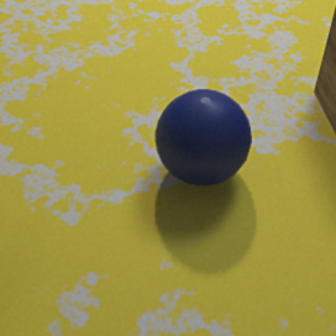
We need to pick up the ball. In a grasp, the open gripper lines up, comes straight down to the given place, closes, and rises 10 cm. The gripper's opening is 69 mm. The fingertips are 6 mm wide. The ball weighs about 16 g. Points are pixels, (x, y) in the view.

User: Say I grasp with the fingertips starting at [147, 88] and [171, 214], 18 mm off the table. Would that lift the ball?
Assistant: No.
